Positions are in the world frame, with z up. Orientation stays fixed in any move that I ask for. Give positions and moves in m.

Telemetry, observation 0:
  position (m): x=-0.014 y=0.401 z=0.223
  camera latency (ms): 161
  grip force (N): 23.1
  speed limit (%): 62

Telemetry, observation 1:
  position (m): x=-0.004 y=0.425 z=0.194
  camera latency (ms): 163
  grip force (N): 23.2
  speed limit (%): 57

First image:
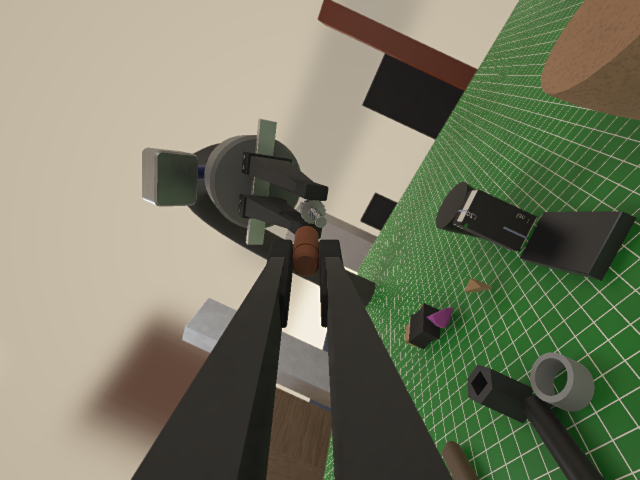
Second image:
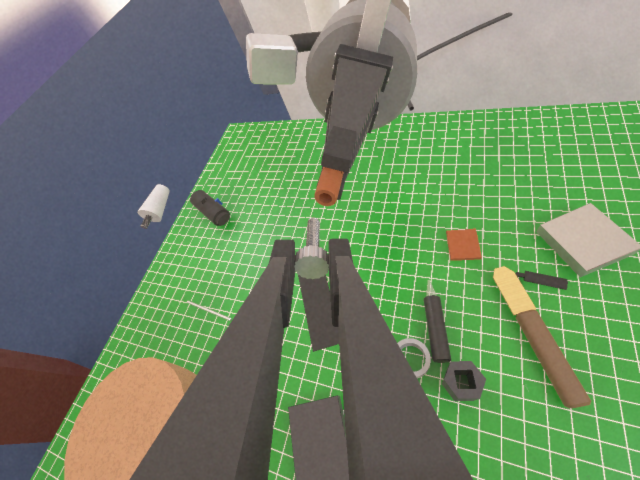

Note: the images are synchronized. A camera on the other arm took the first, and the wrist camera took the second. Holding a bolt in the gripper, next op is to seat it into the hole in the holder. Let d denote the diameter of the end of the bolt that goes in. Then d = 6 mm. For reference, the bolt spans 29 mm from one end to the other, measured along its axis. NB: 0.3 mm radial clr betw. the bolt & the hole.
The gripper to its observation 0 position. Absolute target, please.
x=-0.014 y=0.401 z=0.223

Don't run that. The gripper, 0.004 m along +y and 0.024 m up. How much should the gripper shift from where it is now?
x=0.000 y=0.004 z=0.024
